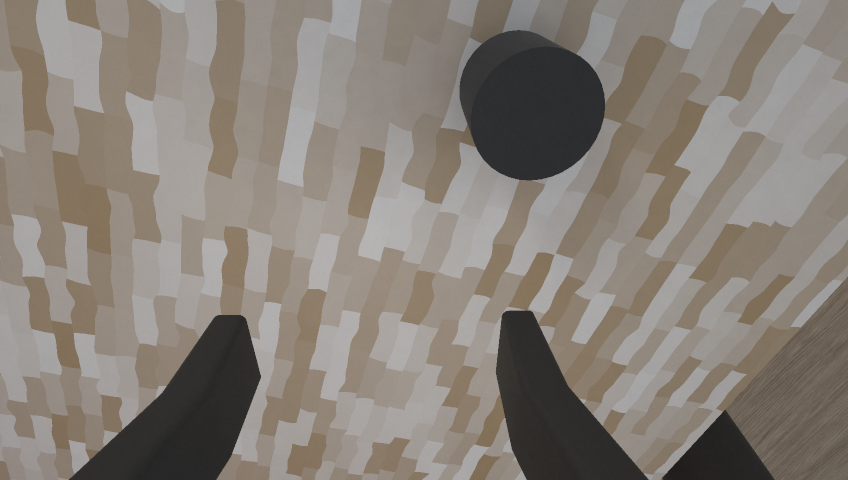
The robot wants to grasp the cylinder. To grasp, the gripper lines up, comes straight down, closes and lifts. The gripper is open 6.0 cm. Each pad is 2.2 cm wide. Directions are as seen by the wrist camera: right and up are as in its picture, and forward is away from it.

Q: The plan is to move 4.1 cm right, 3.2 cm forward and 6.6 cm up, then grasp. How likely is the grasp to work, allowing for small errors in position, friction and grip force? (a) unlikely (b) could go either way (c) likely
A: c
